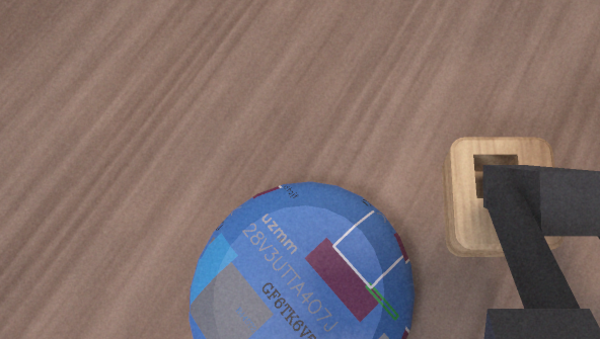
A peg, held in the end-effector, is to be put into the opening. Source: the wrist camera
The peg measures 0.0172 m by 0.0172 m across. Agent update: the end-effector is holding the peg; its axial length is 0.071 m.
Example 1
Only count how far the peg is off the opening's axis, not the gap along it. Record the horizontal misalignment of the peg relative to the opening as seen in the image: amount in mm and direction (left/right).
1.1 mm right

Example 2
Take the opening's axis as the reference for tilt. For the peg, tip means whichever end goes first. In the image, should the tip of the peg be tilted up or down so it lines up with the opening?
down

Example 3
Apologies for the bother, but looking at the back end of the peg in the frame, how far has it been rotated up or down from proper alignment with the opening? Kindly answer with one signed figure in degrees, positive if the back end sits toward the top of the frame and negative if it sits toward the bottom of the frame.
-17°

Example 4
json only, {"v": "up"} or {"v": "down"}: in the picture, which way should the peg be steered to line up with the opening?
{"v": "up"}

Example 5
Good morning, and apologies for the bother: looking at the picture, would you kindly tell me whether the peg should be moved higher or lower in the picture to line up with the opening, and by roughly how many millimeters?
Higher, by 5.4 mm
